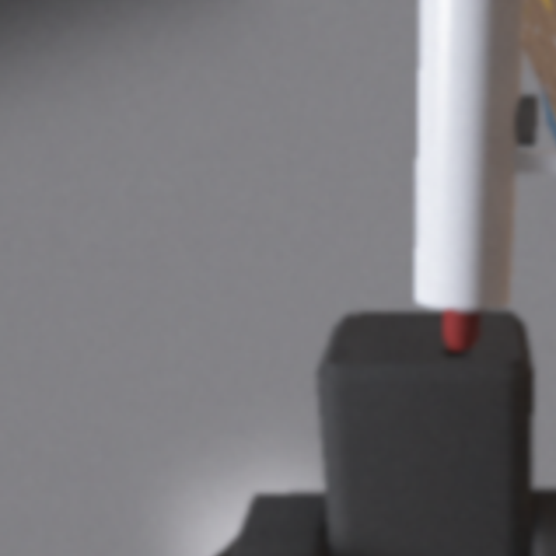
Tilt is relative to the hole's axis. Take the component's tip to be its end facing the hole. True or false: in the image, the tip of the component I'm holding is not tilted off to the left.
False
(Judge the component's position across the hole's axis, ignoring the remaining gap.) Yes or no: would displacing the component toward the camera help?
No
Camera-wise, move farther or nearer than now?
Farther
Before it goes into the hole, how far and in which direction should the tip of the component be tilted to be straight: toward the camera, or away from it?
4.5° away from the camera
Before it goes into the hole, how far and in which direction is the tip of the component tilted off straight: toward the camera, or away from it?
4.5° toward the camera
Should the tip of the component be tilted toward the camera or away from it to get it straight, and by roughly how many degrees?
Away from the camera, 4.5°
